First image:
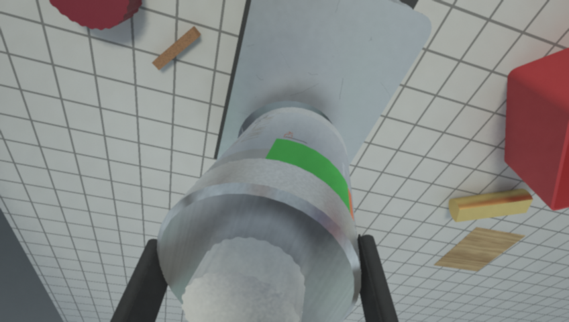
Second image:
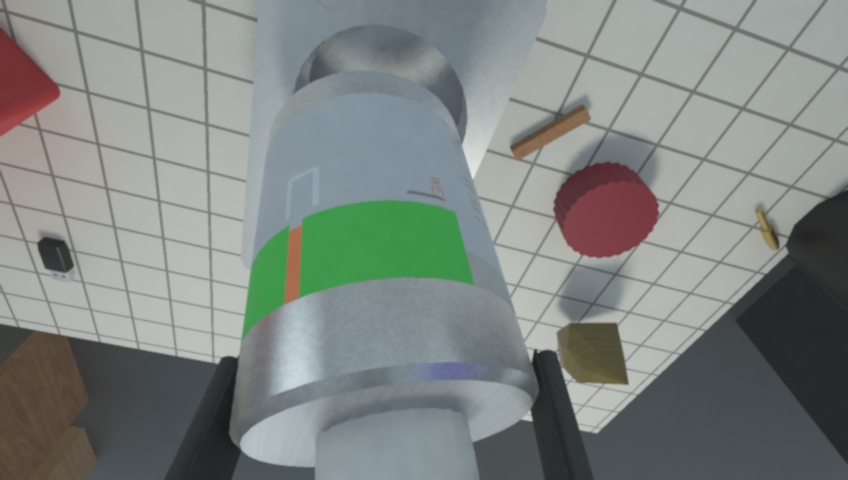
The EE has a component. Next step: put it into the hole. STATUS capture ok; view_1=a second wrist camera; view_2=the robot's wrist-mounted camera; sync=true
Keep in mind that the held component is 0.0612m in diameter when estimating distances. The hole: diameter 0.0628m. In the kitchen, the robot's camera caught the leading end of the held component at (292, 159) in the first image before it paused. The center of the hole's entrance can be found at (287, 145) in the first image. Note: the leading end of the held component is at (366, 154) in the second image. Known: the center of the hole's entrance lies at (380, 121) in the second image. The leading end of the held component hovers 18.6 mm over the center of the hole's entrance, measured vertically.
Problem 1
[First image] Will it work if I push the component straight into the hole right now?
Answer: No. Swing the component's back end 9.0 degrees to the right and 15.8 degrees further from the camera, pivoting on its leading end. Move the component 3.0 mm to the left and 4.1 mm further from the camera. Then guide it straight in.
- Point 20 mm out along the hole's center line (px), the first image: (287, 166)
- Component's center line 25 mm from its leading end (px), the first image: (285, 179)
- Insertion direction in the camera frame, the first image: [-0.01, -0.64, 0.77]
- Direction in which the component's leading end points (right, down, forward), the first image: [0.16, -0.41, 0.90]
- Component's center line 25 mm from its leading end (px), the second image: (371, 209)
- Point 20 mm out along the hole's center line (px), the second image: (373, 144)
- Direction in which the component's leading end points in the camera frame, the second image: [-0.15, -0.78, 0.61]
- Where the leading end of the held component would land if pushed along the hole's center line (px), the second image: (373, 132)
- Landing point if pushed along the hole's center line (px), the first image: (291, 140)
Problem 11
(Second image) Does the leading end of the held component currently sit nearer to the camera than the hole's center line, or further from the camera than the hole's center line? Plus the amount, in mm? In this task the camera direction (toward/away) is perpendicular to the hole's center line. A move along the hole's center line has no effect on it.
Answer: Further, 4.9 mm
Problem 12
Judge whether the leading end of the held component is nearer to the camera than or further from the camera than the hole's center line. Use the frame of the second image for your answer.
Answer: Further
